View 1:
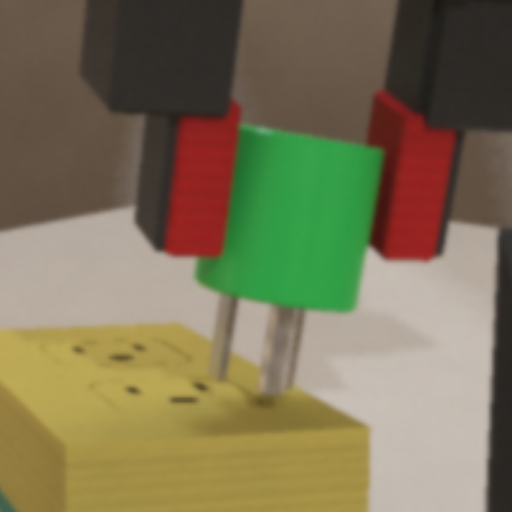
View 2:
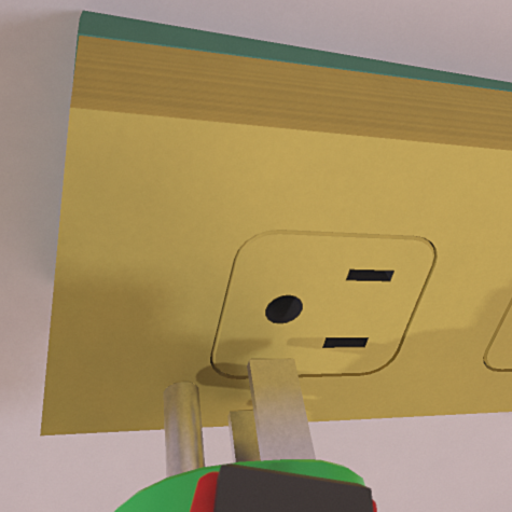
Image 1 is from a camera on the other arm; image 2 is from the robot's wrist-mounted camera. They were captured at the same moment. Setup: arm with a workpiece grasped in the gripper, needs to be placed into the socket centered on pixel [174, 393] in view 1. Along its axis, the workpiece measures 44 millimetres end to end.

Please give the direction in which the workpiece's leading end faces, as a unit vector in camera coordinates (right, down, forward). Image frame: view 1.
[-0.17, 0.98, 0.12]
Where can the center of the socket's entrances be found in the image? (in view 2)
(324, 309)
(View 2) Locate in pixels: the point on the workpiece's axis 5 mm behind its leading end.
(227, 422)
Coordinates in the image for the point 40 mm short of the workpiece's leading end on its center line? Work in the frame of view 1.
(296, 161)
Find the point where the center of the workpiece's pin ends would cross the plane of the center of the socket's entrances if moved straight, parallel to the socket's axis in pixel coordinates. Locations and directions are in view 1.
(258, 403)
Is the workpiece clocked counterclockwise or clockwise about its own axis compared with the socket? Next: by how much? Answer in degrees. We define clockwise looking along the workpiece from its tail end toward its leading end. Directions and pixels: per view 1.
0°
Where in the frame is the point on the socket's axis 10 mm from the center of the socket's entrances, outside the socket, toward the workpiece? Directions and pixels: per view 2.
(345, 367)
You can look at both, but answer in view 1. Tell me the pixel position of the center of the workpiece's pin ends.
(258, 388)
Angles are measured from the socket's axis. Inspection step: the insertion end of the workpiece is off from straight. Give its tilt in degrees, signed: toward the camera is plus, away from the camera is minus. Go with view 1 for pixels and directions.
2°
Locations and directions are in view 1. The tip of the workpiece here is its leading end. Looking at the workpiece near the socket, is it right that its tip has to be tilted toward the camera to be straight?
No
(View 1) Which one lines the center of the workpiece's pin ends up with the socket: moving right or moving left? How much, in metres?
Left, 0.0149 m
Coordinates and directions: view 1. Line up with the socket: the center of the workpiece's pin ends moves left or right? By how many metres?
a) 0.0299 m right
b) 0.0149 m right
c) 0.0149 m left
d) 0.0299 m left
c
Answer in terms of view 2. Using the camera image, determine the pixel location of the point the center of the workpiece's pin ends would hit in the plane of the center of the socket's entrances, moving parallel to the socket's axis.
(220, 371)
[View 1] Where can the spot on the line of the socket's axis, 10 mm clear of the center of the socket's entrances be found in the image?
(174, 338)
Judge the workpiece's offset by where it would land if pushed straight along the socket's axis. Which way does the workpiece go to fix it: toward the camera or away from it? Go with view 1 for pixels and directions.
Away from the camera, 8.5 mm.
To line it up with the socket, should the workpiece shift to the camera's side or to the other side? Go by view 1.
the other side
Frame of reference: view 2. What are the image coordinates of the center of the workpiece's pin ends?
(223, 387)
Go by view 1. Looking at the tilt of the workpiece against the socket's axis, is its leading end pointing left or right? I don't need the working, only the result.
Left
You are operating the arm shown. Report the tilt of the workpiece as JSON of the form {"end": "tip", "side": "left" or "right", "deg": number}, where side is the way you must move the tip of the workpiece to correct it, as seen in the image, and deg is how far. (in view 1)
{"end": "tip", "side": "right", "deg": 9}
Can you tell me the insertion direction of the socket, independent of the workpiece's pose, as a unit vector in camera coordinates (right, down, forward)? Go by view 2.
[-0.23, -0.48, 0.85]
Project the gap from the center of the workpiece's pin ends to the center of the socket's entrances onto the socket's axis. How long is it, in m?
0.0027 m
